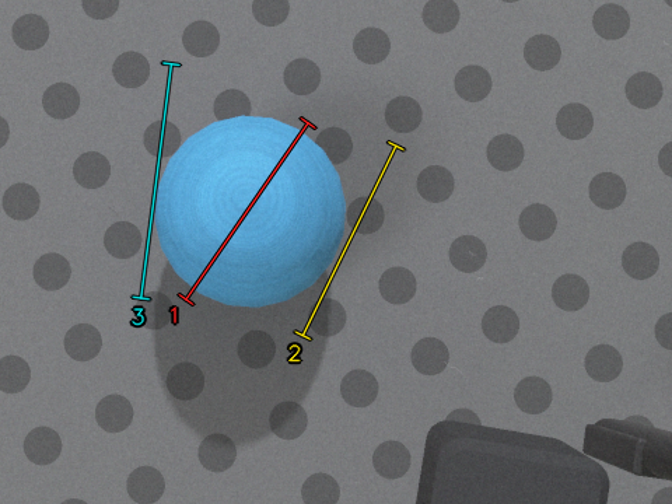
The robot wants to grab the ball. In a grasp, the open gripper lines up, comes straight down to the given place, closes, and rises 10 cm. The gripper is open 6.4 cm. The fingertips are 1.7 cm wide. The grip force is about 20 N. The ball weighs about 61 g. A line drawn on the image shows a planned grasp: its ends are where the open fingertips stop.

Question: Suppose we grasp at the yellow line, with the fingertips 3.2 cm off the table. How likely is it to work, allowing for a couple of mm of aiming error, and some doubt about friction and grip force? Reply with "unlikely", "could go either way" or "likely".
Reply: unlikely
